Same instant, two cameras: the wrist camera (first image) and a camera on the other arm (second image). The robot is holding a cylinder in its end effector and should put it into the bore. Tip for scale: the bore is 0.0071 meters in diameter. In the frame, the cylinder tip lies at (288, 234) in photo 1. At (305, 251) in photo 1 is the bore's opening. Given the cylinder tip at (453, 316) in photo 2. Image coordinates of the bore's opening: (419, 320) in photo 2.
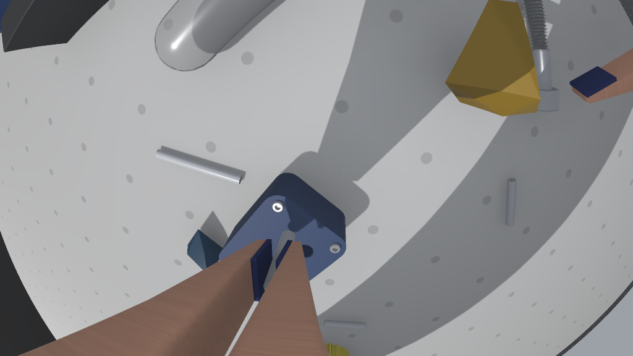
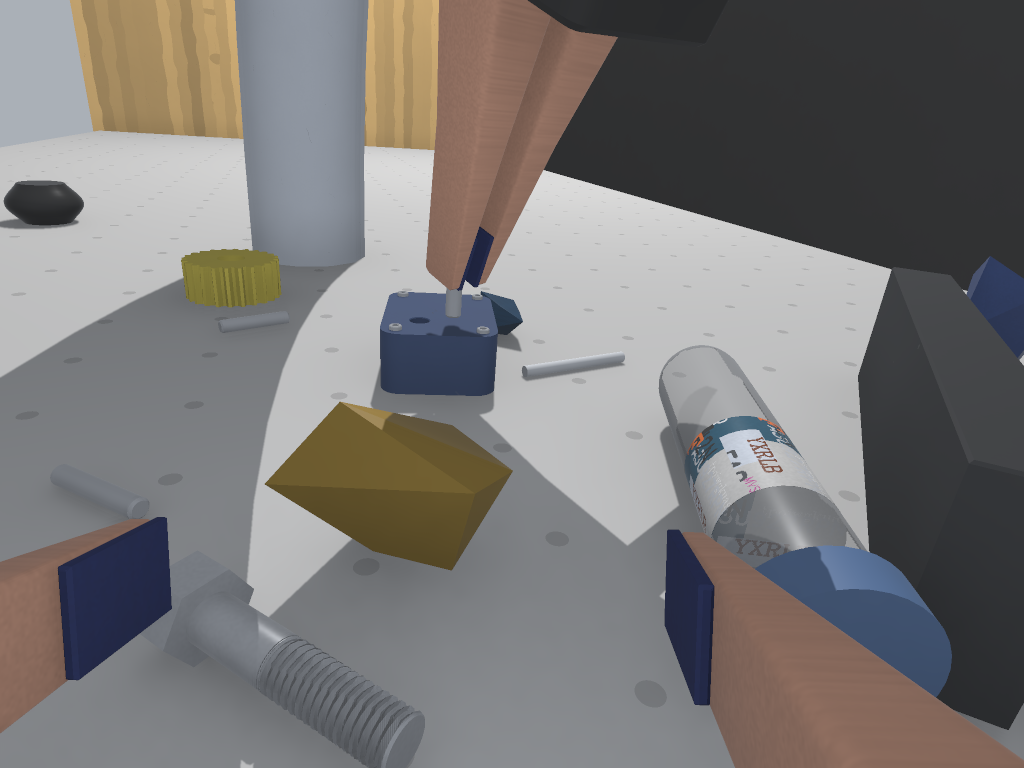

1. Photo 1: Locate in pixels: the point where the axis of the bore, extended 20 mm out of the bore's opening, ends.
(299, 284)

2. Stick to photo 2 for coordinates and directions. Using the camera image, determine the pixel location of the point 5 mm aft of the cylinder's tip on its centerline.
(453, 303)

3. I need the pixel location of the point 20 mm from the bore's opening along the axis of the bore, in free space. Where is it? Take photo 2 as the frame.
(420, 265)

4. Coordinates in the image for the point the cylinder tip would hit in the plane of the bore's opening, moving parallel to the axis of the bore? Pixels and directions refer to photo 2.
(452, 325)

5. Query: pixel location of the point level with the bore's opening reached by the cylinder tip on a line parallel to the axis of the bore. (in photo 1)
(290, 229)

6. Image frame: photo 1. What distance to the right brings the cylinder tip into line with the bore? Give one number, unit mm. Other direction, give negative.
8

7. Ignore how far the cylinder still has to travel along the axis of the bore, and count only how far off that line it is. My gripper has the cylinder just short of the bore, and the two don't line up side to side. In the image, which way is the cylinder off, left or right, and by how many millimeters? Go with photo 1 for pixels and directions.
Left, 8 mm

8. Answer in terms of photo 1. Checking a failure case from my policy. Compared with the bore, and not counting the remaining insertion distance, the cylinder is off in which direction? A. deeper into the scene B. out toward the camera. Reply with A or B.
B

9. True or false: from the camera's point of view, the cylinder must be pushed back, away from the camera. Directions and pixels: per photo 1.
True
